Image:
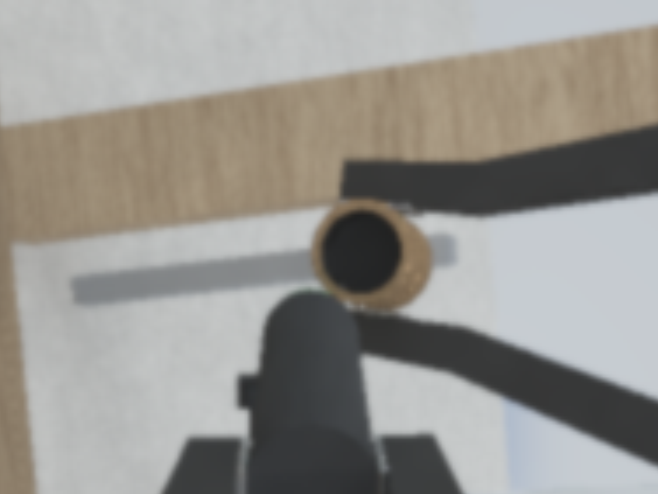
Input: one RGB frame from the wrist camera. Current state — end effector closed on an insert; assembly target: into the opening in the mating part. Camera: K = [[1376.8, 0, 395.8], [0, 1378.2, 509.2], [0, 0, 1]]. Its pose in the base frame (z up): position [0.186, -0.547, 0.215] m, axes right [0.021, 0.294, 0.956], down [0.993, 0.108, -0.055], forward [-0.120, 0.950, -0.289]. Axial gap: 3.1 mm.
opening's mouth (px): (360, 252)
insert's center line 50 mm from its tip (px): (311, 411)
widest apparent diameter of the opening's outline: 82 px
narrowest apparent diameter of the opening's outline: 78 px
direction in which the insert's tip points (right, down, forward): [-0.06, -0.37, 0.93]
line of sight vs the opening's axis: 13.4°
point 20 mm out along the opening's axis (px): (335, 240)
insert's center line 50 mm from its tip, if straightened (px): (224, 311)
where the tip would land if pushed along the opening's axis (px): (314, 326)
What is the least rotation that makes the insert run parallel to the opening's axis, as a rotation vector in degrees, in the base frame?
[13, 1, -18]
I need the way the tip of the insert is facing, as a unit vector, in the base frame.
[-0.48, 0.82, -0.31]
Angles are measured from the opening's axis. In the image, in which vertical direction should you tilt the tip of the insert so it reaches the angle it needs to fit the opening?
Down
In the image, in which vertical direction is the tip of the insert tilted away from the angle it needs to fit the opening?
Up
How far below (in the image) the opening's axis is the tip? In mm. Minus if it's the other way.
+13.3
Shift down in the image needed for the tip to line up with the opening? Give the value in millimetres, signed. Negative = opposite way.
-13.3
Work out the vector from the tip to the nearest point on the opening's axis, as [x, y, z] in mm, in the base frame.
[-12.5, -1.6, 9.8]
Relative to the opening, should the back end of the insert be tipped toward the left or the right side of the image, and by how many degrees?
Toward the left side, 13.9 degrees
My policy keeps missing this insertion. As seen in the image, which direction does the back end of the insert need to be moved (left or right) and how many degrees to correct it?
Left, 13.9 degrees
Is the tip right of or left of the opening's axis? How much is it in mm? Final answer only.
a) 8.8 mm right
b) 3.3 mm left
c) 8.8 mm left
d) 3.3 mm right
c
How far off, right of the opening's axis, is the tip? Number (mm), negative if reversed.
-8.8
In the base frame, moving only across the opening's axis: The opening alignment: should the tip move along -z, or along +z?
+z
